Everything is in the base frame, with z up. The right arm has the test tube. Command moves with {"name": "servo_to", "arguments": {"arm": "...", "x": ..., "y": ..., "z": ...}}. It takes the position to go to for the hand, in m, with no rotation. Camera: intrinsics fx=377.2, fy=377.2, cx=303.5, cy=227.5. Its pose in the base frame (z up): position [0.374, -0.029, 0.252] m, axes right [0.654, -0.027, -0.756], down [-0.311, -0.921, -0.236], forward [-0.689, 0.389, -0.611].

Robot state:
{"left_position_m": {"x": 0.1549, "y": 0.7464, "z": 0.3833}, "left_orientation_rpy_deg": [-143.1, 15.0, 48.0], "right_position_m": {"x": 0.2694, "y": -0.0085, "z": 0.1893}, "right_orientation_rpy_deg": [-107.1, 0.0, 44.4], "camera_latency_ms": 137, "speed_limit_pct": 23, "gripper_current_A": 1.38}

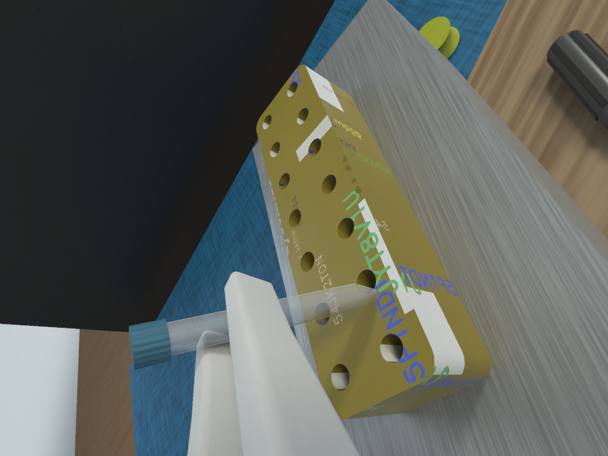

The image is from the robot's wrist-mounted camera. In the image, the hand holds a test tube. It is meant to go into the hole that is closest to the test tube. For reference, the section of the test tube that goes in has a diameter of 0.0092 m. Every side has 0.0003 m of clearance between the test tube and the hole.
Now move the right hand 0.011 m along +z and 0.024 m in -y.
{"name": "servo_to", "arguments": {"arm": "right", "x": 0.2694, "y": -0.0325, "z": 0.2003}}
